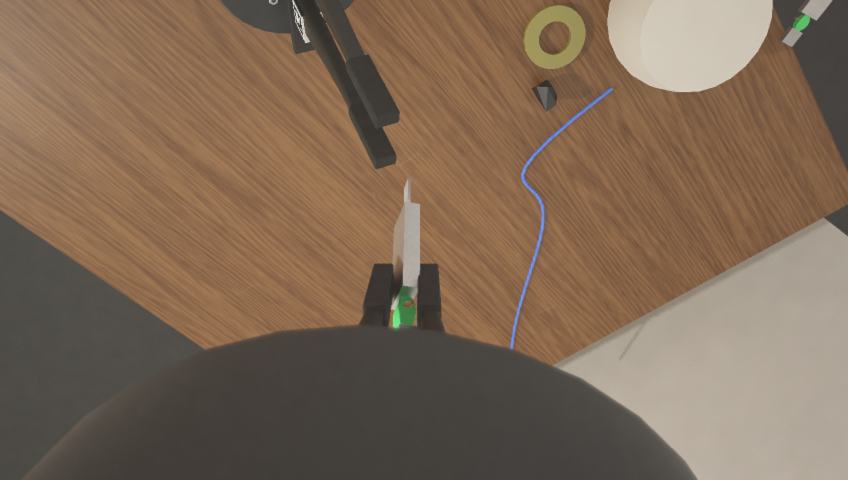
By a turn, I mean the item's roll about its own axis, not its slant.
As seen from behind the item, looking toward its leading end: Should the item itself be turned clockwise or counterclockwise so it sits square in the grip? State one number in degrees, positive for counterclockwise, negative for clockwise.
16
